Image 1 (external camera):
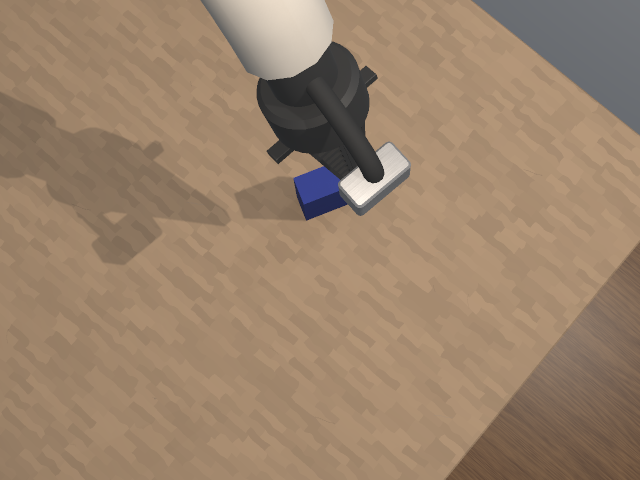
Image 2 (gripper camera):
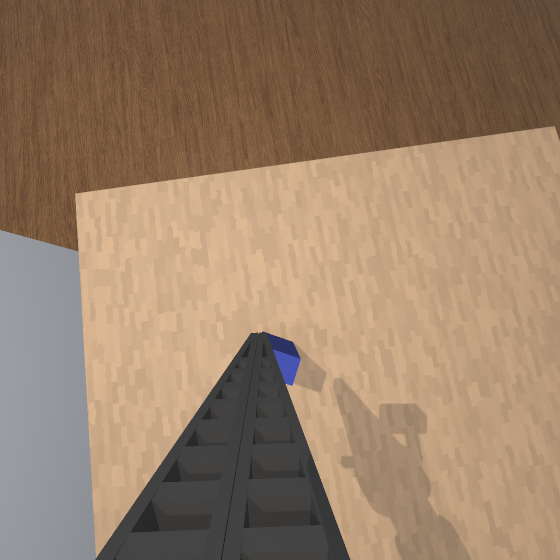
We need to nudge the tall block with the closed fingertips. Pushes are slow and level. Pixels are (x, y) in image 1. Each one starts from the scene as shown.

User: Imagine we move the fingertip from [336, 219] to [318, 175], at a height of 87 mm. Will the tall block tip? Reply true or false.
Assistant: true

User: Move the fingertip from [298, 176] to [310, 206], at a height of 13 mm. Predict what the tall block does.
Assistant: It slides, and turns counterclockwise by about 40° (seen from above).

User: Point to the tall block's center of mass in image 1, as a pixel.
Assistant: [322, 191]
